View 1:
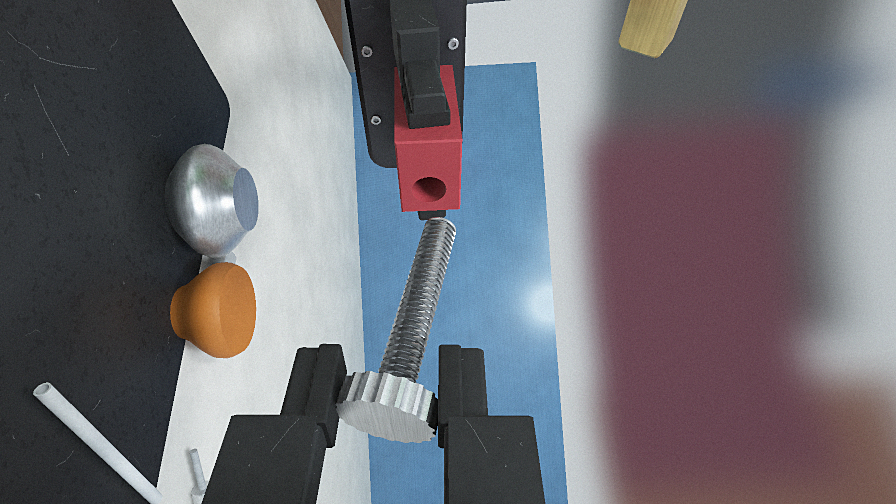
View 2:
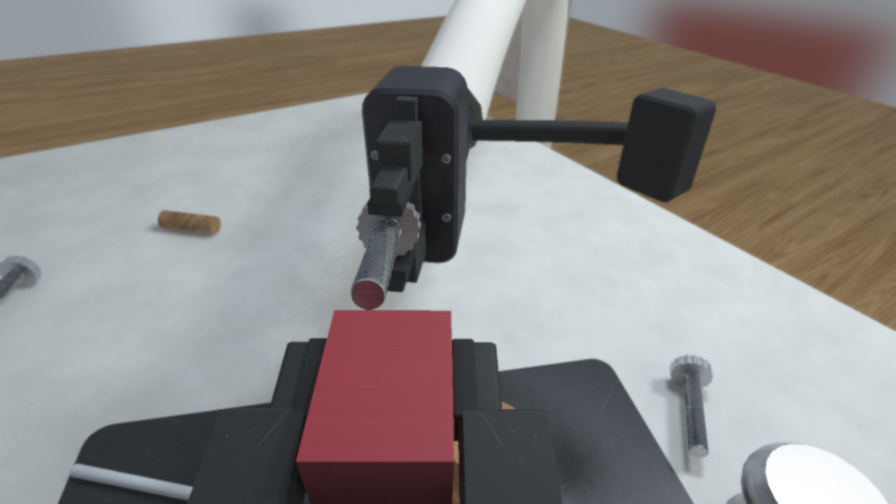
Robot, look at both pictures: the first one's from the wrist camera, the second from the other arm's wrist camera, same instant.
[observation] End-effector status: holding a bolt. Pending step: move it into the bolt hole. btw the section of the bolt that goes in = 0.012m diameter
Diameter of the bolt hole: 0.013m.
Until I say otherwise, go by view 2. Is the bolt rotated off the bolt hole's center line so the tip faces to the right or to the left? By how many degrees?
3° left

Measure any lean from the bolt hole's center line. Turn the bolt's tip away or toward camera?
away

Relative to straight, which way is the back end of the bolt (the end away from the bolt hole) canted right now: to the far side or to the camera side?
Far side

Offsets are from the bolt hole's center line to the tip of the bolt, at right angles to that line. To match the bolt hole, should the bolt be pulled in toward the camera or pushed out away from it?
Pushed out

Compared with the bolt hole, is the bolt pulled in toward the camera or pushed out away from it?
Pulled in
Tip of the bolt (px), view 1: (440, 227)
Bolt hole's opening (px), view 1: (429, 189)
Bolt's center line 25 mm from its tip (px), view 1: (424, 282)
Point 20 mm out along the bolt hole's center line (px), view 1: (431, 229)
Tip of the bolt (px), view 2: (367, 295)
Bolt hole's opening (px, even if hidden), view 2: (377, 336)
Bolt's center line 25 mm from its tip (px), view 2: (377, 264)
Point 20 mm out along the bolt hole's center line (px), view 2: (384, 292)
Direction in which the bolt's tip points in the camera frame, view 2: [0.01, 0.38, -0.93]
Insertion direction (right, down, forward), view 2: [0.00, 0.61, -0.79]
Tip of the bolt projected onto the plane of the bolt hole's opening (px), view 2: (361, 328)
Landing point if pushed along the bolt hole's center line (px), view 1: (438, 198)

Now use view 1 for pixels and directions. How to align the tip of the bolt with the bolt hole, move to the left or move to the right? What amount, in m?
0.003 m left

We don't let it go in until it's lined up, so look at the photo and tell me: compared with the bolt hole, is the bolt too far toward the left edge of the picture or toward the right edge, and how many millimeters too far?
Toward the right edge, 3 mm

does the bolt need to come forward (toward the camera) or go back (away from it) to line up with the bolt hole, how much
forward, 5 mm
